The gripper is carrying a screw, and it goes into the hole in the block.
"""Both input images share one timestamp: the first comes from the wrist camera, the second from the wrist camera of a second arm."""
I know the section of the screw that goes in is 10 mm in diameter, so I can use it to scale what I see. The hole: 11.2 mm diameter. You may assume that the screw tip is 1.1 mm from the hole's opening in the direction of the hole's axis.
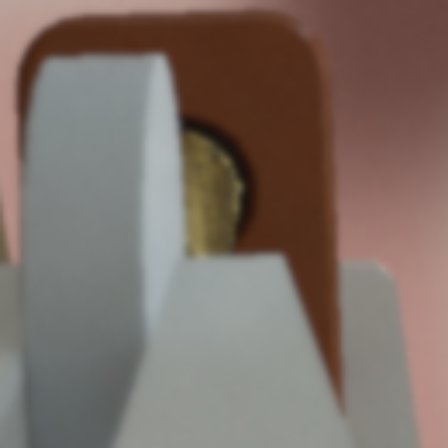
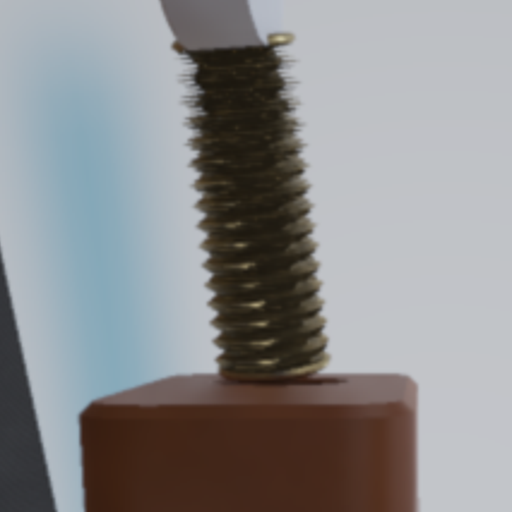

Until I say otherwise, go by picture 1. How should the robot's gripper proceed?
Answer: Swing the screw's rear end 4° to the right and 12° toward the top of the picture, pivoting on its tip. Then push it straight in.
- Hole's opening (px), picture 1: [179, 193]
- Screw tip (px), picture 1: [172, 193]
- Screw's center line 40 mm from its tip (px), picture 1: [111, 377]
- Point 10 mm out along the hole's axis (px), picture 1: [177, 199]
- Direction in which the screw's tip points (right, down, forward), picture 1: [-0.03, -0.22, 0.97]
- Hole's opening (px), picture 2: [279, 381]
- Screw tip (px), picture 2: [274, 368]
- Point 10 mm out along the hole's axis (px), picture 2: [276, 261]
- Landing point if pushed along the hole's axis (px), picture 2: [275, 381]
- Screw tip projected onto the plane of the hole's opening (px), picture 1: [173, 192]
